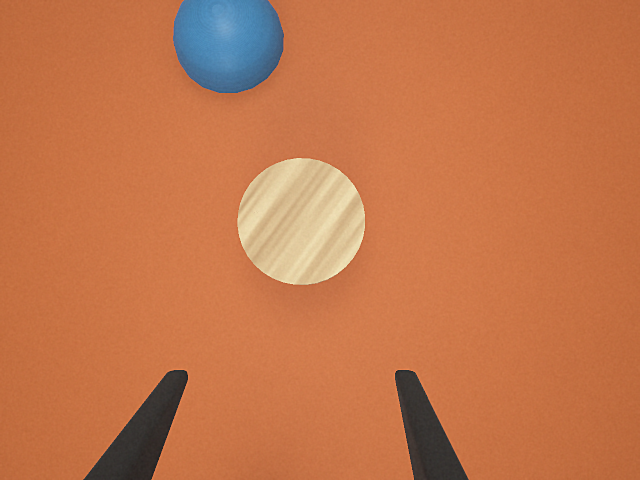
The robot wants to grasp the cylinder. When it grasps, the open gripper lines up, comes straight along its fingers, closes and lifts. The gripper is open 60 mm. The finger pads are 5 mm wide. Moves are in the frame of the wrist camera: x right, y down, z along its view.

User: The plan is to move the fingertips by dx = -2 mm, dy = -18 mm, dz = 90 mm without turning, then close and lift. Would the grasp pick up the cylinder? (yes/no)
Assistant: no

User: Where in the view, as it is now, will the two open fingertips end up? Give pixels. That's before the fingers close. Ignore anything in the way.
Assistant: (235, 285) and (361, 284)

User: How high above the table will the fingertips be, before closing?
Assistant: 28 mm
